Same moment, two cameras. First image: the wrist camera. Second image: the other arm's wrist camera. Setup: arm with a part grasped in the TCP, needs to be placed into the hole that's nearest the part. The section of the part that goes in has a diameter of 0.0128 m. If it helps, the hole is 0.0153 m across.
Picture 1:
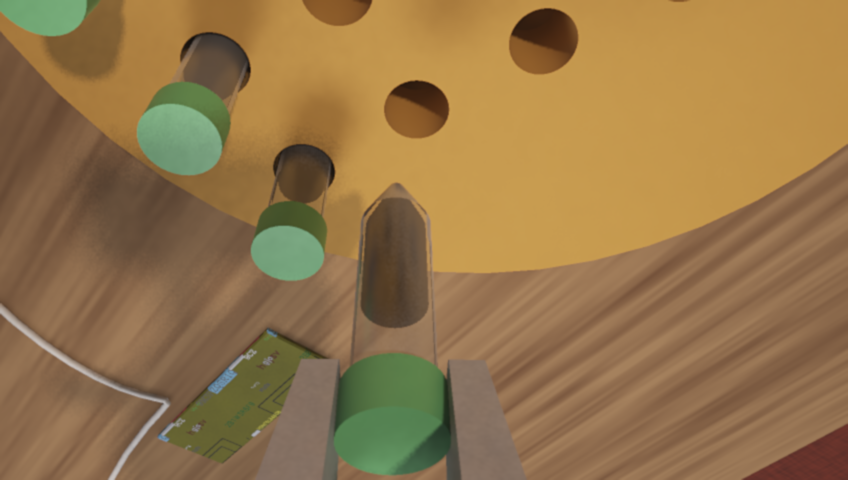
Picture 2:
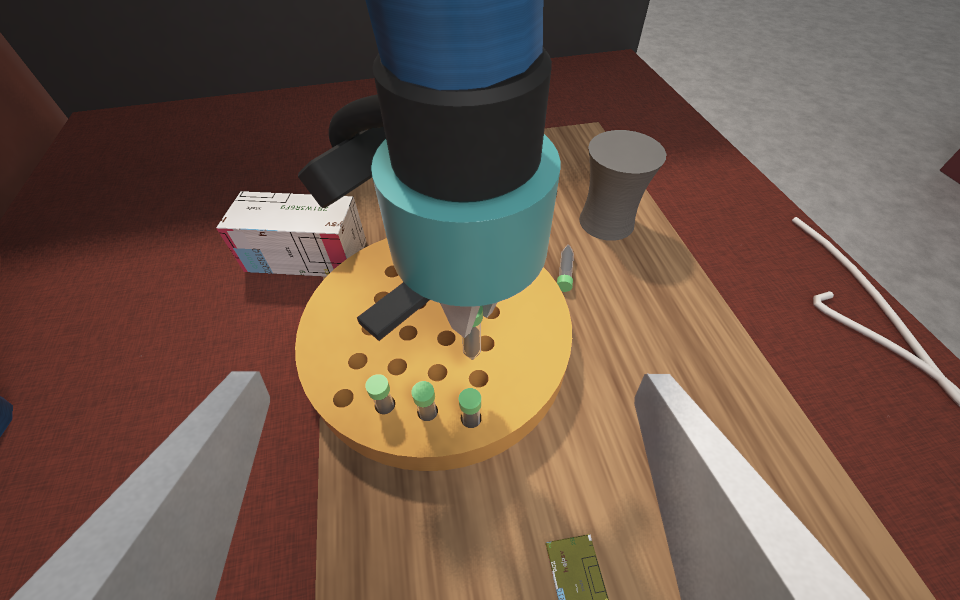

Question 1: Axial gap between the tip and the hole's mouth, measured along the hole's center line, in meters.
0.0343 m
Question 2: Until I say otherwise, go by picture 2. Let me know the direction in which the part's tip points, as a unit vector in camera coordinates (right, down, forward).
[0.01, 0.62, 0.78]
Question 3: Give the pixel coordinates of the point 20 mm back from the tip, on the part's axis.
(471, 342)
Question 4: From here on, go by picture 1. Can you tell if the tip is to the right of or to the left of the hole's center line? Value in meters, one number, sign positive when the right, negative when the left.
-0.0045
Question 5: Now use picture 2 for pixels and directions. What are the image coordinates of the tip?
(472, 358)
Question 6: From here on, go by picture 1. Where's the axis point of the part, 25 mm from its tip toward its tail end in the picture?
(395, 276)
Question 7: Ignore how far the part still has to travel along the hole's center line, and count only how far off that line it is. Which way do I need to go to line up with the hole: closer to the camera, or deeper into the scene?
Deeper into the scene.
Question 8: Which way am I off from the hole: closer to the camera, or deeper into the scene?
Closer to the camera.
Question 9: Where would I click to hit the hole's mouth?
(416, 110)
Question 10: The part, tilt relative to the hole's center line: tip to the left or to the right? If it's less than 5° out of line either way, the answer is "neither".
neither
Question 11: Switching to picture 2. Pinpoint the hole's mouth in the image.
(478, 378)
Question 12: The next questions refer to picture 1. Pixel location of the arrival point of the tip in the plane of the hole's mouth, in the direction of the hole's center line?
(397, 104)
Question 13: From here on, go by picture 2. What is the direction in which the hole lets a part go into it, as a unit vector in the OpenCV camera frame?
[0.01, 0.62, 0.78]
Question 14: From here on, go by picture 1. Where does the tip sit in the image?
(396, 189)
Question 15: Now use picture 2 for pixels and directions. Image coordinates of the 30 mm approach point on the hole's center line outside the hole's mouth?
(478, 358)
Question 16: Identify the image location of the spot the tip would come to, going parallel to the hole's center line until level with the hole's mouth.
(473, 381)
